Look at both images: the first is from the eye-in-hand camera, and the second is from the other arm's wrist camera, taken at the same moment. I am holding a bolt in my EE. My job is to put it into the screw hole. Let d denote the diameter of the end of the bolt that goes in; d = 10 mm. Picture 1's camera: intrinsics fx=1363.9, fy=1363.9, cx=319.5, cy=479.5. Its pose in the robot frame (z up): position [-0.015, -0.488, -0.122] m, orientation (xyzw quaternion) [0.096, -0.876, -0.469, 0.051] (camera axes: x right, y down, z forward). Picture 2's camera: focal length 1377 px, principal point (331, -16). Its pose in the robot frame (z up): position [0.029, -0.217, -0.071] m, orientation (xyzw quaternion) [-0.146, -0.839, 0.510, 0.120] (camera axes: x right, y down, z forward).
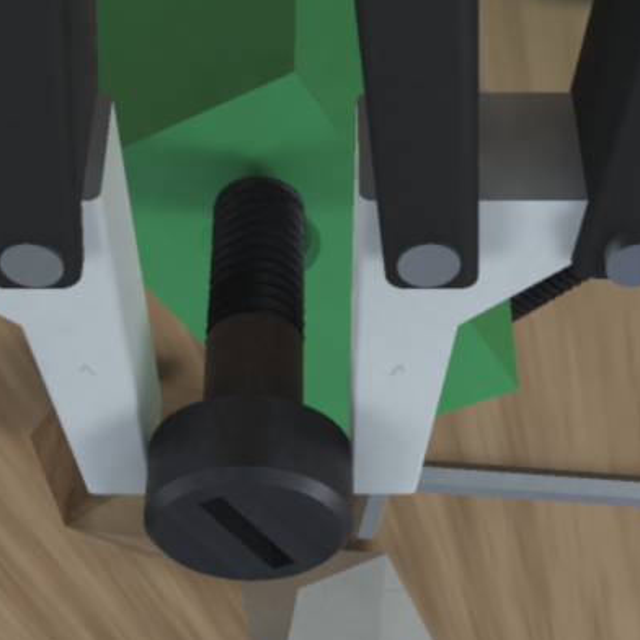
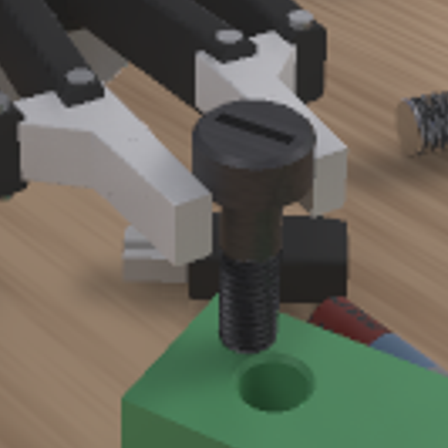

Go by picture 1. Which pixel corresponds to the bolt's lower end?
(259, 207)

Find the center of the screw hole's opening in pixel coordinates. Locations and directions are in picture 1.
(260, 243)

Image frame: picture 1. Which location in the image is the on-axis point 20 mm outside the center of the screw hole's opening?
(255, 384)

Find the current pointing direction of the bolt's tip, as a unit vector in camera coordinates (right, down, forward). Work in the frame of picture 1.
[0.00, -0.83, 0.55]

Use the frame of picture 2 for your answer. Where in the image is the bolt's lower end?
(248, 335)

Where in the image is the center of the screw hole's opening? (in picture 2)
(273, 381)

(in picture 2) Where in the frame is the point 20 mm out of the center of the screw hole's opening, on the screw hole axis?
(277, 283)

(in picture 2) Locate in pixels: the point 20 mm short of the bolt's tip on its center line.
(251, 238)

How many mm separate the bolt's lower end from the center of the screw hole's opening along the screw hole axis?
3 mm

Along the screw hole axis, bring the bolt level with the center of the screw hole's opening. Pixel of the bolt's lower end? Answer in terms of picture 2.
(247, 349)

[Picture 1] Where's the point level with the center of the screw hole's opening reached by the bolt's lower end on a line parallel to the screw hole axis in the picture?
(260, 187)

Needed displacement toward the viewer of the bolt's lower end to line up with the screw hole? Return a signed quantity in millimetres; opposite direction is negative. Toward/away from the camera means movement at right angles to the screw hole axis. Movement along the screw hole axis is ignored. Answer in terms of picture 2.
+7

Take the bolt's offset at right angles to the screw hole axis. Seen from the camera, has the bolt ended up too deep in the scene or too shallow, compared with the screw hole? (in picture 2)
Too deep

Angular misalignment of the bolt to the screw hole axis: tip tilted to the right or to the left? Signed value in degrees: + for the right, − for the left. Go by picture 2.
0

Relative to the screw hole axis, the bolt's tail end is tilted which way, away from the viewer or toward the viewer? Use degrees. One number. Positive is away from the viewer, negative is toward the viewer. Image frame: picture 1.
0
